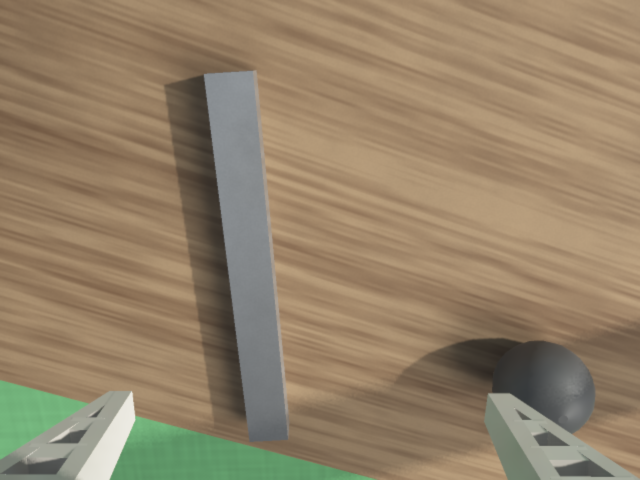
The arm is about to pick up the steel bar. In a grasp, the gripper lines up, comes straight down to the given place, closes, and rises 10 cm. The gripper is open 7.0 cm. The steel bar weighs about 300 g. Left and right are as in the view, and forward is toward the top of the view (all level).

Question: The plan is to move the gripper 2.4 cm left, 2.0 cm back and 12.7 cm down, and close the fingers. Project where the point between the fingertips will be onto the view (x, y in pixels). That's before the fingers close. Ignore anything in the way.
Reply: [258, 266]

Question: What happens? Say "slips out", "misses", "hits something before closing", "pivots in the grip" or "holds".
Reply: holds

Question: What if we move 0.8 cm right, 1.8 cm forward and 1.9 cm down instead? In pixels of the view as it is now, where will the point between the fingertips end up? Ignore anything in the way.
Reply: [346, 283]
